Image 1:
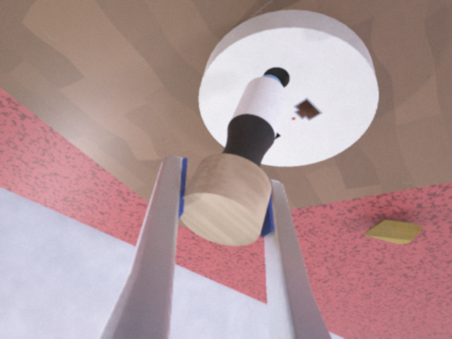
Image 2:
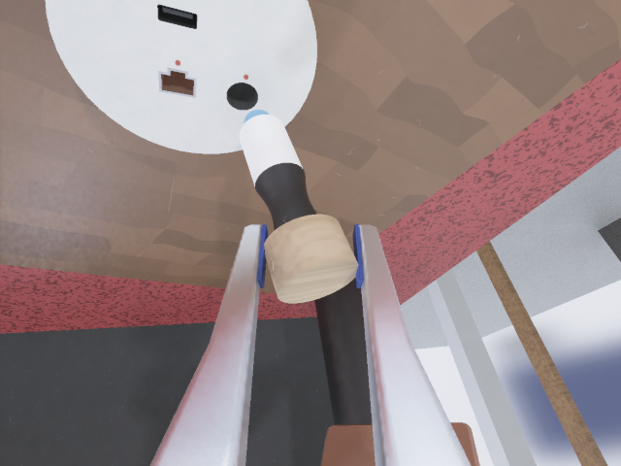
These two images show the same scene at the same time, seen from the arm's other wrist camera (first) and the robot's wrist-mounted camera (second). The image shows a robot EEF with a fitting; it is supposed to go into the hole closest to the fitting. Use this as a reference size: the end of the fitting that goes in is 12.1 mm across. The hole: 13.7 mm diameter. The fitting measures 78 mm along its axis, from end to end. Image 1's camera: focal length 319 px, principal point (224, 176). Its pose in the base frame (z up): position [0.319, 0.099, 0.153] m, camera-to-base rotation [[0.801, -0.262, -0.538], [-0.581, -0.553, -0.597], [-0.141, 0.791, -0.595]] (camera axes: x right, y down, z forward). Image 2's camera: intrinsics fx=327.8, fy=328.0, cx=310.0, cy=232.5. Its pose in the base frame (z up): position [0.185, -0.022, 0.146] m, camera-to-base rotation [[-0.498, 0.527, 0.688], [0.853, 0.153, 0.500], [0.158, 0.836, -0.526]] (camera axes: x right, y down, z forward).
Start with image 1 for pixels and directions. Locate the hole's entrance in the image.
(276, 78)
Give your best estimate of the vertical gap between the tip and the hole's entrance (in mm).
12.9
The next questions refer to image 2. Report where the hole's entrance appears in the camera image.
(242, 97)
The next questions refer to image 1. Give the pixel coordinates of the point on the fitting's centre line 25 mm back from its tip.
(256, 118)
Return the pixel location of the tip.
(268, 86)
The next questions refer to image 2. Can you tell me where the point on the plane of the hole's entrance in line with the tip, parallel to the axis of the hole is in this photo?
(255, 102)
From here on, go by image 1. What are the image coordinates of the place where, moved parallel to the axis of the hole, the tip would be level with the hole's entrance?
(270, 69)
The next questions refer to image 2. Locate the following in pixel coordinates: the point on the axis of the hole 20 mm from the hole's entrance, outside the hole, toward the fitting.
(244, 127)
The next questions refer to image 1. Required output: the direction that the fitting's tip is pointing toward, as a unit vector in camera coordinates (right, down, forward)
[0.29, -0.72, 0.64]
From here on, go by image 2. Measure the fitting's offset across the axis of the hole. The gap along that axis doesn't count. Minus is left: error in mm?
5.4 mm
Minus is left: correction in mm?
-5.4 mm
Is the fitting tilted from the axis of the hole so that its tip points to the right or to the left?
Left
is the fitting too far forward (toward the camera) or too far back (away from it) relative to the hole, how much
too far back, 2.8 mm
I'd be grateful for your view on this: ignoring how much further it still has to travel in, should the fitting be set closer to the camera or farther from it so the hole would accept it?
closer
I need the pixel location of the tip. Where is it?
(257, 121)
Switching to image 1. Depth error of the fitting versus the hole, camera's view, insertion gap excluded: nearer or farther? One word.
nearer
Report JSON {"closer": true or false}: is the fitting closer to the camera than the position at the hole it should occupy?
{"closer": true}
